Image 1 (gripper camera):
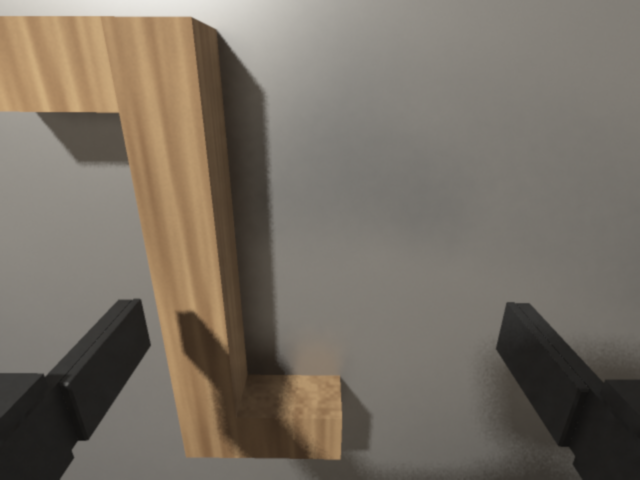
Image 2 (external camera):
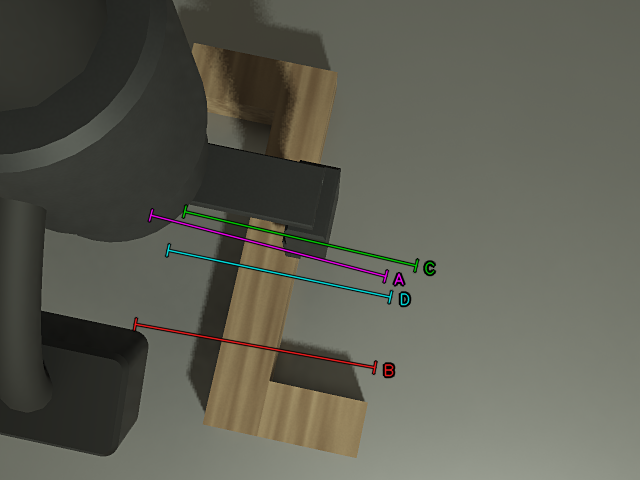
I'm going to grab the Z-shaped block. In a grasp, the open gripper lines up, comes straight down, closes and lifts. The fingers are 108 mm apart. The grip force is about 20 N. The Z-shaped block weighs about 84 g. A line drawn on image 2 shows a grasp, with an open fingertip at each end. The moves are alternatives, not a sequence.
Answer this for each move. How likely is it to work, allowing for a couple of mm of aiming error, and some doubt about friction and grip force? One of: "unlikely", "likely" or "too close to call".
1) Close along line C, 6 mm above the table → likely
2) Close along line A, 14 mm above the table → likely
